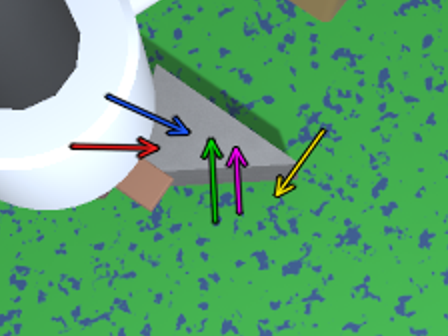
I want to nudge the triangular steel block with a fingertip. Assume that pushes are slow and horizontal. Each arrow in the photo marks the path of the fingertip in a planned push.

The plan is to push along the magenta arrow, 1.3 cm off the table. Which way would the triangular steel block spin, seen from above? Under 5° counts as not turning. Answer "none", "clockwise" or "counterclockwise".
counterclockwise
